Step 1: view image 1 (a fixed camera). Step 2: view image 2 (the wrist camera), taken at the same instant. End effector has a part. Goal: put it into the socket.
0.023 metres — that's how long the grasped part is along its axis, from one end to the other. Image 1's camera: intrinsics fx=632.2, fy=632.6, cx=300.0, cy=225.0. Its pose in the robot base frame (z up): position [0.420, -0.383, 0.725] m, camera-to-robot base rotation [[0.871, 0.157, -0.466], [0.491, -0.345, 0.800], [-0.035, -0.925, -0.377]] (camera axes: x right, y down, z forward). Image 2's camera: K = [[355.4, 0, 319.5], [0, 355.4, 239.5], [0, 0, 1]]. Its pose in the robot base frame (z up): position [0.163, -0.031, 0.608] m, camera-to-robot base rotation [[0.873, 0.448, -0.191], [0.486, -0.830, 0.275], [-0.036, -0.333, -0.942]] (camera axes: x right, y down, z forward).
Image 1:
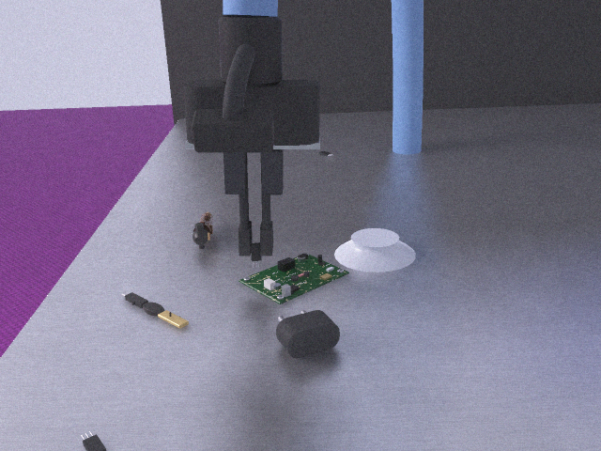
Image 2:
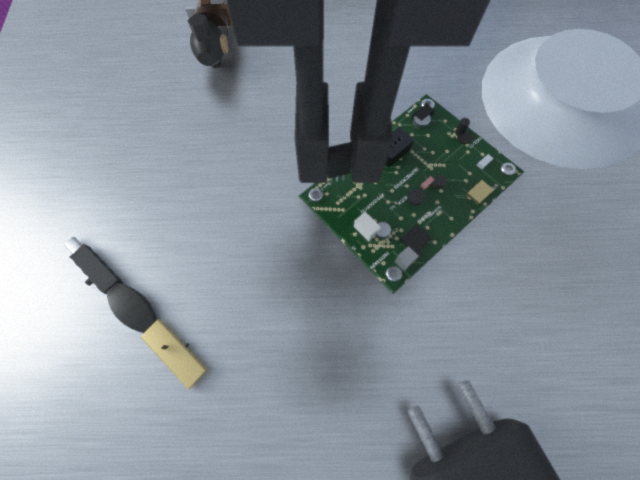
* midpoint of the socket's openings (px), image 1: (286, 260)
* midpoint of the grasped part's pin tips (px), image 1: (256, 267)
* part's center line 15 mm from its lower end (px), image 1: (256, 251)
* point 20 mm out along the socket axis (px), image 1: (285, 240)
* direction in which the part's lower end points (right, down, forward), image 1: [0.00, 0.93, 0.37]
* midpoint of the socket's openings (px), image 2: (395, 142)
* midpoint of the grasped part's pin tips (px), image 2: (337, 181)
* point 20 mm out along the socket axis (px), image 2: (404, 111)
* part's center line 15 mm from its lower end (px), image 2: (339, 160)
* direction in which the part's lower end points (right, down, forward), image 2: [0.00, 0.34, 0.94]
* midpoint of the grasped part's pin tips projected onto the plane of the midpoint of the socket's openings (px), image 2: (337, 186)
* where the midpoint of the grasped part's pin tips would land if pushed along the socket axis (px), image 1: (256, 271)

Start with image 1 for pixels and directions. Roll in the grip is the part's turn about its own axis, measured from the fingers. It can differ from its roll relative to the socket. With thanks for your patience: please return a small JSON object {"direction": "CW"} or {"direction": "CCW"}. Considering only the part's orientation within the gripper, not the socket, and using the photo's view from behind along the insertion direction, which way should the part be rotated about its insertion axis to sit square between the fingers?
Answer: {"direction": "CW"}

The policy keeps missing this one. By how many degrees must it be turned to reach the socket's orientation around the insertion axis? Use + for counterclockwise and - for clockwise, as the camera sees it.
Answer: 26°

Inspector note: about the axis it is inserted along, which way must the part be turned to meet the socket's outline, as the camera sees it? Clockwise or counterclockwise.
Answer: counterclockwise

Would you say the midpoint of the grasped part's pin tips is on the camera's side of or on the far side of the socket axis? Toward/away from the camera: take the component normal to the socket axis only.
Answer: camera's side

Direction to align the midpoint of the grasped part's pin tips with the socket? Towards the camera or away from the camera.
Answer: away

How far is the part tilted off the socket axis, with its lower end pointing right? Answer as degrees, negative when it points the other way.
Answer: -2

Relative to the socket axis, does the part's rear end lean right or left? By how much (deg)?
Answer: 2° right

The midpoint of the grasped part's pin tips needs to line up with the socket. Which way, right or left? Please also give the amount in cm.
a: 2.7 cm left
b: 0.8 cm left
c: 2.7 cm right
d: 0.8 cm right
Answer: c

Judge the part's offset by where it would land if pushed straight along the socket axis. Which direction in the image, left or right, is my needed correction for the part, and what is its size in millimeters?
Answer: Right, 27 mm
